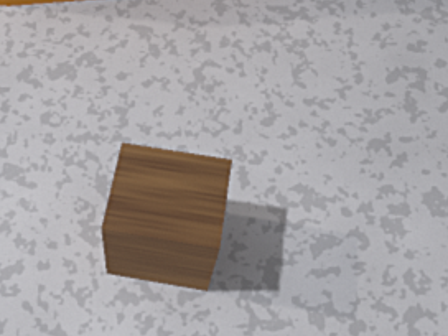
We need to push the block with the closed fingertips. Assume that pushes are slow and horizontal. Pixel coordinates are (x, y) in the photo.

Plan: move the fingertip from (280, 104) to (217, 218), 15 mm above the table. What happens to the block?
It slides, and turns clockwise by about 15° (seen from above).
